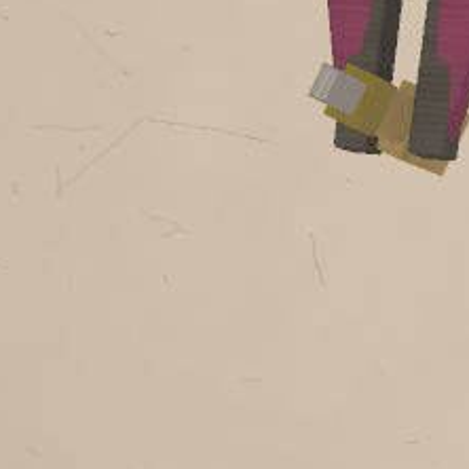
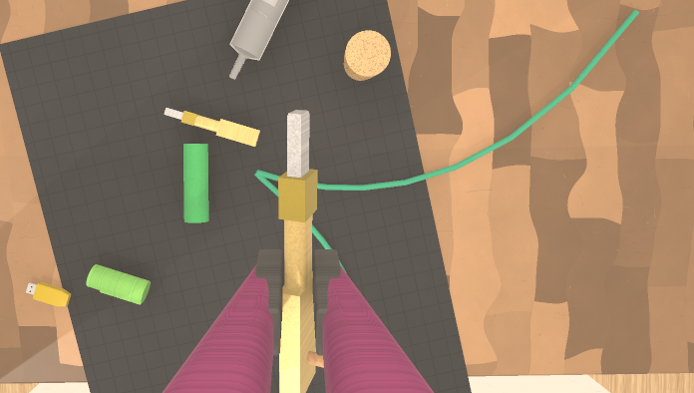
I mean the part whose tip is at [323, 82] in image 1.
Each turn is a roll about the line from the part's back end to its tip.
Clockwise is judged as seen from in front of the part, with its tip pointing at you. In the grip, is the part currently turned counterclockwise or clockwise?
clockwise
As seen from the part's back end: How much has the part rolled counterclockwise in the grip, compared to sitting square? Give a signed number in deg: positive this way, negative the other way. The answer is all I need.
20
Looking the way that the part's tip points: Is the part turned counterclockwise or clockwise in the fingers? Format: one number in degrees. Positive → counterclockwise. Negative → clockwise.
20
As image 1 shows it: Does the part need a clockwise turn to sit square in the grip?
no
